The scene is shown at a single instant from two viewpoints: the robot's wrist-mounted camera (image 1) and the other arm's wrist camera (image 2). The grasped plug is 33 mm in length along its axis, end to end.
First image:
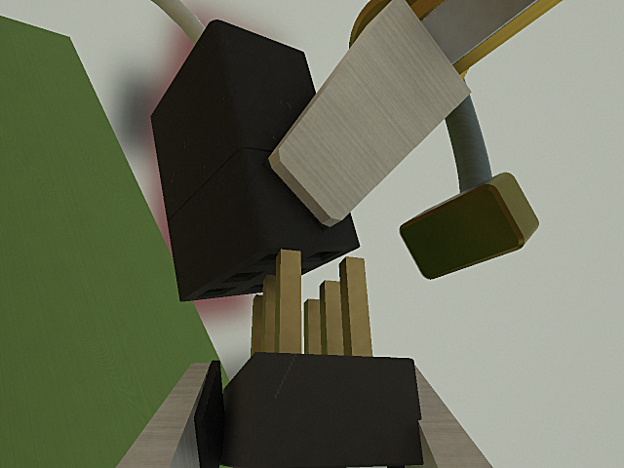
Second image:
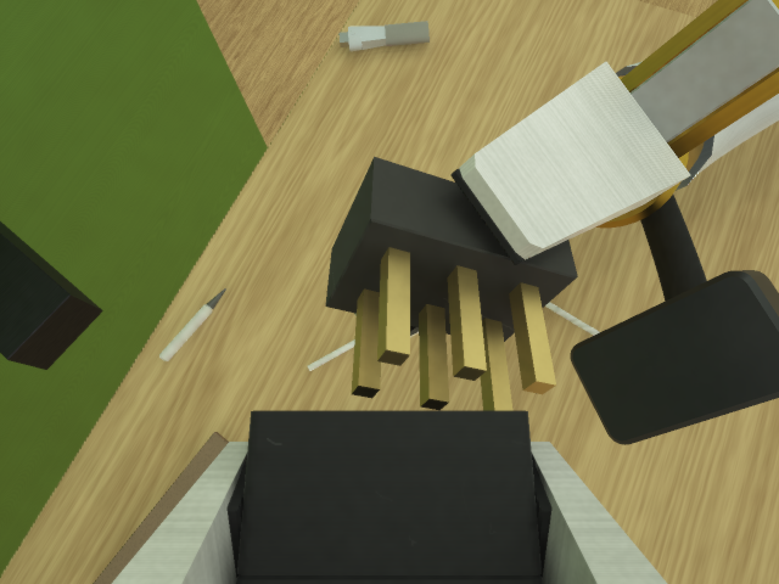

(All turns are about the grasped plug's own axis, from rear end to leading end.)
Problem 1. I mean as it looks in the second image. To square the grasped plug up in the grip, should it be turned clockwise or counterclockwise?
Clockwise
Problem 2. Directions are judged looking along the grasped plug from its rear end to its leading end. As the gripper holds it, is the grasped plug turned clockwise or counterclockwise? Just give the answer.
Clockwise
